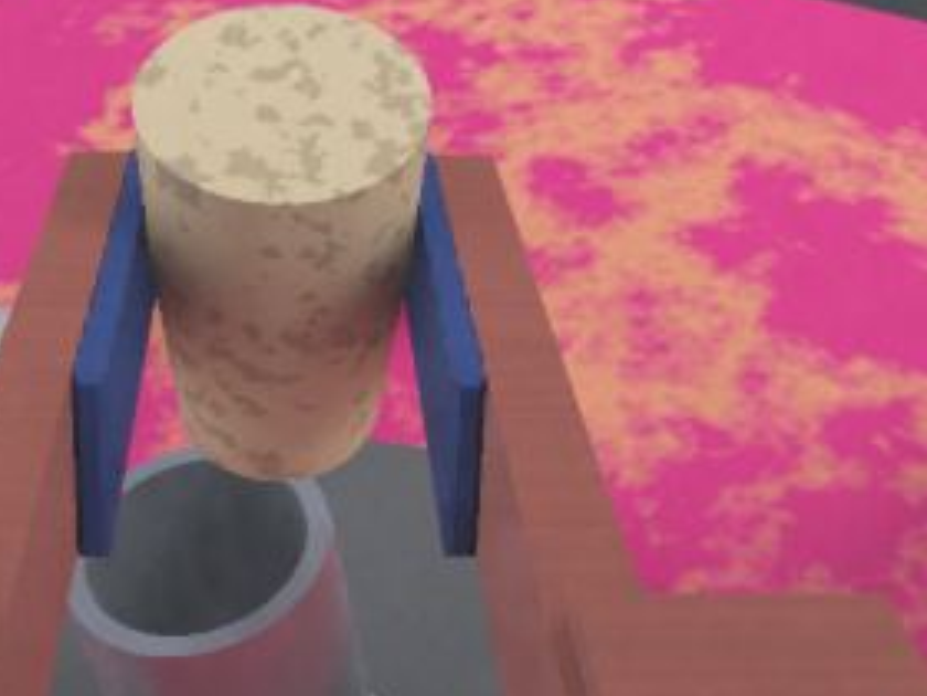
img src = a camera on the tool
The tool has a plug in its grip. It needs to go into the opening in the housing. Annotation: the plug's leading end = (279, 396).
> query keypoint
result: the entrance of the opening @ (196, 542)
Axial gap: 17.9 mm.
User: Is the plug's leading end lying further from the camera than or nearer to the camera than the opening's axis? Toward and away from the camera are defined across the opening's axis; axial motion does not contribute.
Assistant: Nearer

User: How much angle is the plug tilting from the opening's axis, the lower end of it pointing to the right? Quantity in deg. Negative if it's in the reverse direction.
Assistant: -8

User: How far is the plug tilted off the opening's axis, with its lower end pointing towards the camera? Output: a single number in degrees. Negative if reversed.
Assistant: -12

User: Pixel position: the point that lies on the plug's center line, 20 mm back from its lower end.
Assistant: (280, 248)

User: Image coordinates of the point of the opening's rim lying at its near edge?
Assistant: (215, 630)

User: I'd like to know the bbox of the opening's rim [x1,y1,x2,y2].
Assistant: [85, 458, 307, 635]

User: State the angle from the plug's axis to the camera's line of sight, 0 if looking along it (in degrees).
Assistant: 38

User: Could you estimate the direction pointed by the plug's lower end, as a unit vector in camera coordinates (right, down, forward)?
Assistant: [-0.03, 0.75, 0.66]

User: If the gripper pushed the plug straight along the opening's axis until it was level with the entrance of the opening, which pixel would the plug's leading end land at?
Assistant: (310, 530)
